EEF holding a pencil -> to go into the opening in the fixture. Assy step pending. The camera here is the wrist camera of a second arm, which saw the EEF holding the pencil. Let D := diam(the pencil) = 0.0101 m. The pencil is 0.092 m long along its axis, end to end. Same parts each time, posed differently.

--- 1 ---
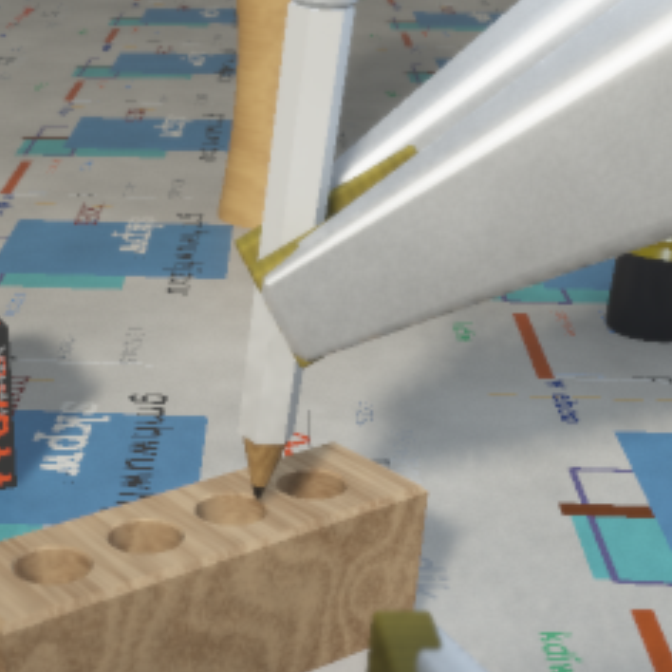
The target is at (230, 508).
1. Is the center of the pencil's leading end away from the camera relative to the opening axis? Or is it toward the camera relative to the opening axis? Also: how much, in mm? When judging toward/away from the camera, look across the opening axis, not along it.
Away, 0.7 mm
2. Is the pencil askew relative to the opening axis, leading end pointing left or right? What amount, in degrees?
Left, 4°
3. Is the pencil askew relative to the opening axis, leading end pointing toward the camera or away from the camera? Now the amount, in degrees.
Away, 1°
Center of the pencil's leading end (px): (257, 499)
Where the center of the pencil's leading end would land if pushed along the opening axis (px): (257, 507)

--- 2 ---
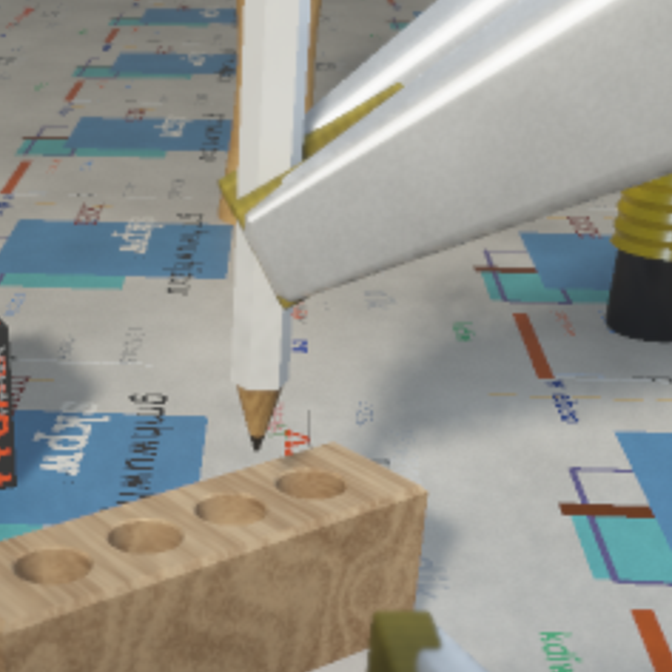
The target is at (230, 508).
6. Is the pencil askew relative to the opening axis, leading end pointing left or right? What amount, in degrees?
0°
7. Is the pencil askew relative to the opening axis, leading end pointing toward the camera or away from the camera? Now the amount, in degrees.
0°
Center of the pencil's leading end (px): (256, 450)
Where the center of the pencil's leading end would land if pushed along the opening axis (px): (253, 508)

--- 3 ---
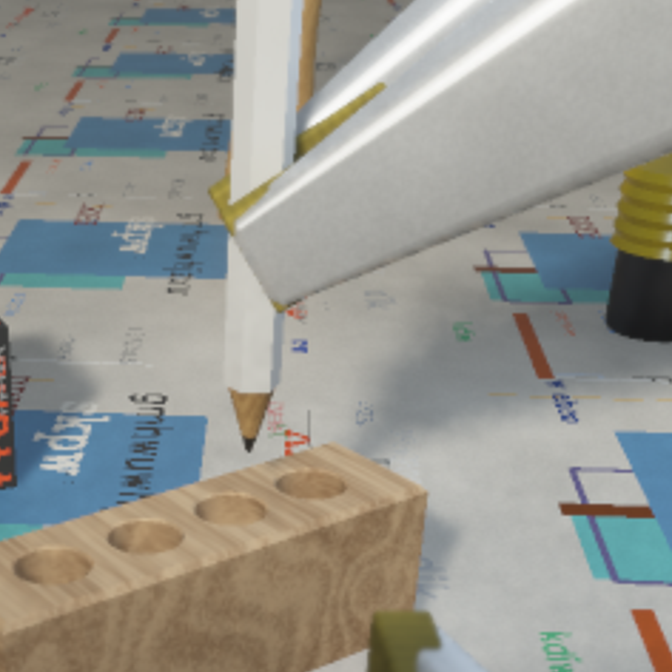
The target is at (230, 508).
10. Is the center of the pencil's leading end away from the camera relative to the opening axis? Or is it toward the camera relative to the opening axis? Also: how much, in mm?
Away, 3.7 mm
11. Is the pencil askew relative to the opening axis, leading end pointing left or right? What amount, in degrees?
0°
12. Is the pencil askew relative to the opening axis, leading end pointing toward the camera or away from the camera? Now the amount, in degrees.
Away, 1°
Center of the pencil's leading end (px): (248, 451)
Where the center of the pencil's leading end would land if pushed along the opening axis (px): (246, 500)

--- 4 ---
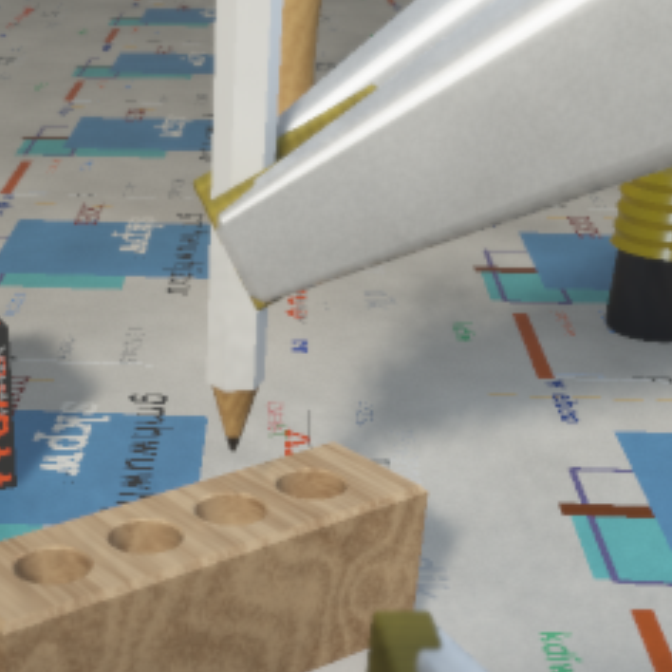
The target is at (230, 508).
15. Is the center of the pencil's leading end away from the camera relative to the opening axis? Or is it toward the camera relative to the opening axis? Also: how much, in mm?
0.0 mm
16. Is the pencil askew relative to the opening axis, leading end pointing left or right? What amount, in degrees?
0°
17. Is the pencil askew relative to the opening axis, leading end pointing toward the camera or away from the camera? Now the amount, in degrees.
0°
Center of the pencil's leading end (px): (232, 450)
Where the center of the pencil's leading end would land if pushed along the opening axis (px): (230, 508)

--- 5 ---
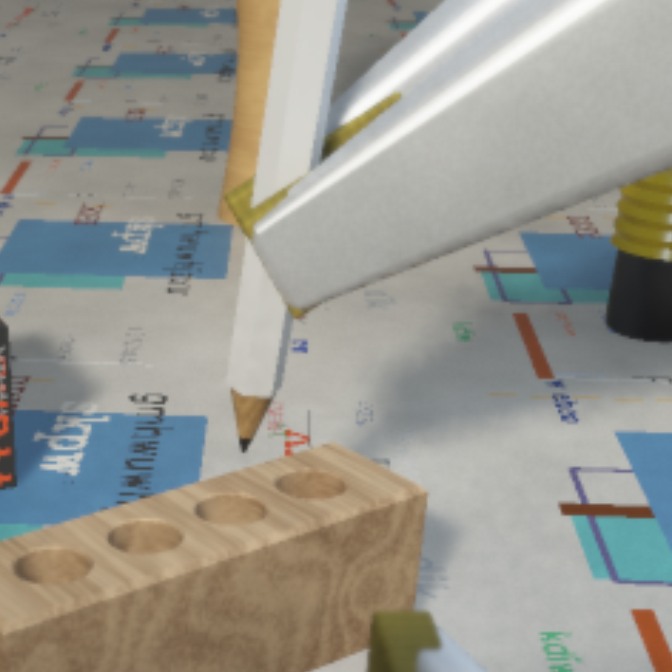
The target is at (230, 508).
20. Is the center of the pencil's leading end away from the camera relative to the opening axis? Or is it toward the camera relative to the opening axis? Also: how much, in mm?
Away, 6.7 mm
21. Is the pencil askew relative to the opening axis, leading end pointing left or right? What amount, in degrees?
Left, 6°
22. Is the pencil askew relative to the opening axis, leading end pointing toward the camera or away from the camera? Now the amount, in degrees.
Away, 3°
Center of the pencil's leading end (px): (243, 450)
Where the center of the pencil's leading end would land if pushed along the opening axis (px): (241, 493)

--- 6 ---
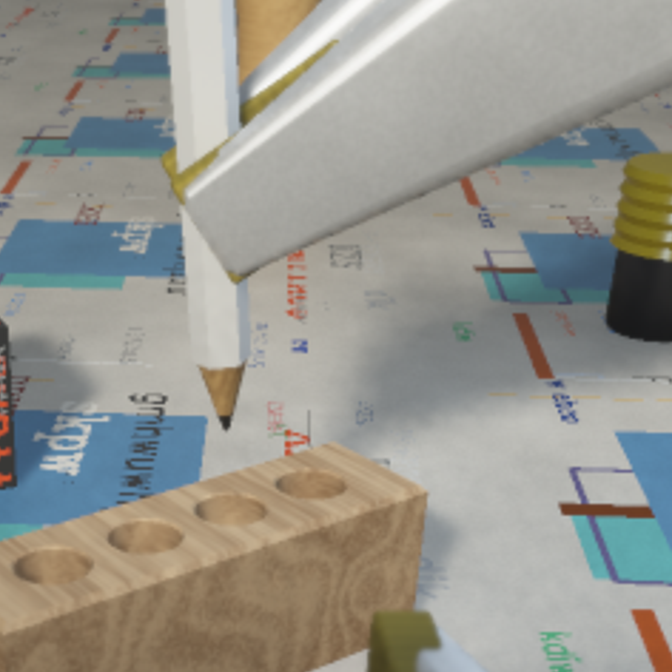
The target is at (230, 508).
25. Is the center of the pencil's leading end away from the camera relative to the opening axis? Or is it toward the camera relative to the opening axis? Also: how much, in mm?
Toward, 3.5 mm
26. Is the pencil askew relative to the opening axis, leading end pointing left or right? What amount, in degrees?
Right, 5°
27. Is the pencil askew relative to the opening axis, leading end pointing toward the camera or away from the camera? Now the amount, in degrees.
Away, 1°
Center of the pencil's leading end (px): (226, 429)
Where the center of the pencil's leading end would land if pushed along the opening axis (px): (223, 516)

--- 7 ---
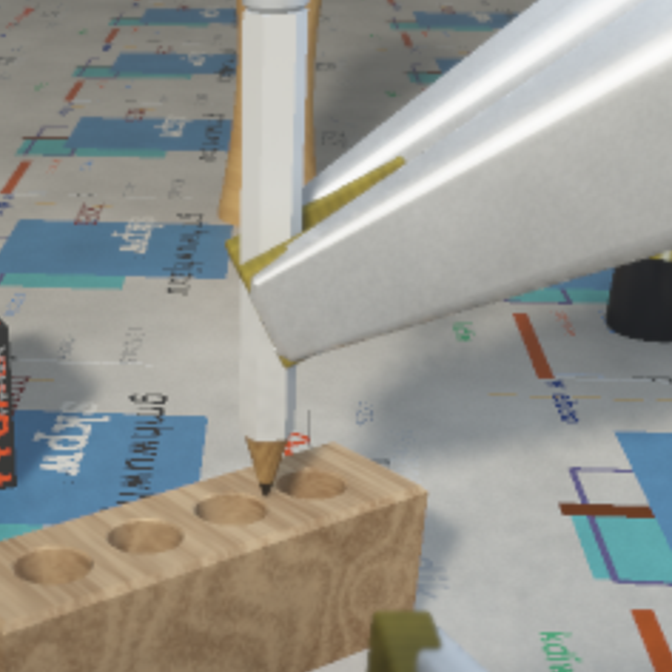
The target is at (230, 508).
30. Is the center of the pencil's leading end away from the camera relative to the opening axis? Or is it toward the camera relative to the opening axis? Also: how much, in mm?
Away, 5.5 mm
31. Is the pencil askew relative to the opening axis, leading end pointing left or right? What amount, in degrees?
Right, 2°
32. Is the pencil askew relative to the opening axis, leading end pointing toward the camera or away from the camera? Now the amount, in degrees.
Away, 1°
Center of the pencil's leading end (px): (265, 495)
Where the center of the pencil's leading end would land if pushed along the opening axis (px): (265, 496)

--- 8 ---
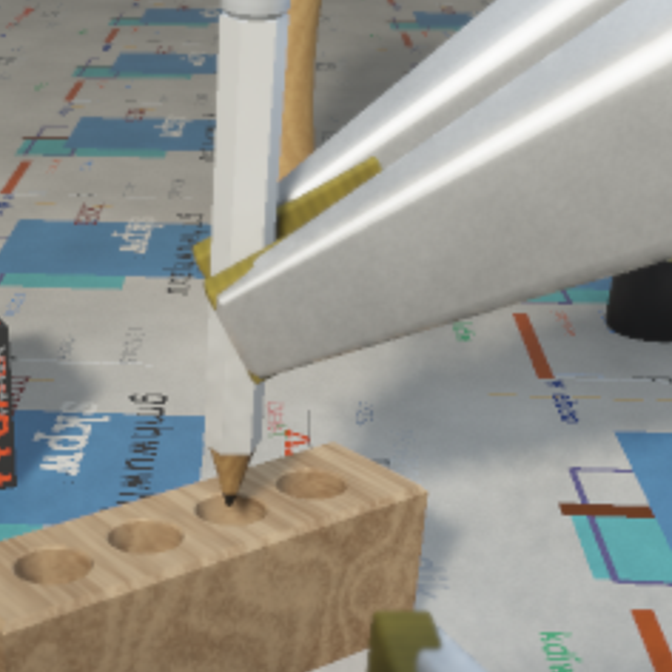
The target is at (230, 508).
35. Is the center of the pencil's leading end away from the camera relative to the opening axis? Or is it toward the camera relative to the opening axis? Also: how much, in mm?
Toward, 2.1 mm
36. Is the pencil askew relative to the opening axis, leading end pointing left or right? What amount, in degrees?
Left, 1°
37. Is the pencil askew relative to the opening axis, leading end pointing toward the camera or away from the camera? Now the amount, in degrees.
Away, 5°
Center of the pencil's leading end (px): (229, 506)
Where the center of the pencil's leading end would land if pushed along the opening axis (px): (229, 513)
